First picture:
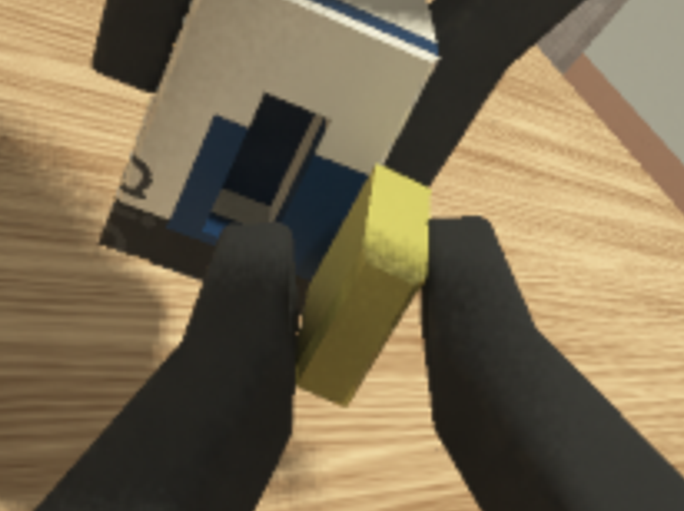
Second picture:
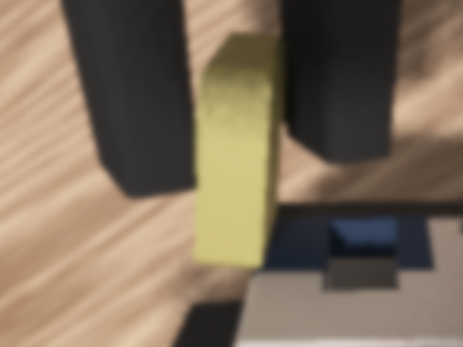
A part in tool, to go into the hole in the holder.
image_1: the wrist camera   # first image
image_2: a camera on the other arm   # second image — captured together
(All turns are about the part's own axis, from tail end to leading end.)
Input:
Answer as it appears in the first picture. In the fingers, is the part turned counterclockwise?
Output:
No
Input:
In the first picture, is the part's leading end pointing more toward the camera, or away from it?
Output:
Away
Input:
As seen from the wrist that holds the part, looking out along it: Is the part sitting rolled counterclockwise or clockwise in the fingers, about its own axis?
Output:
Clockwise
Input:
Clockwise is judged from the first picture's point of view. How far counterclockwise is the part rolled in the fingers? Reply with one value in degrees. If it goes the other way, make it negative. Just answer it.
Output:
-27
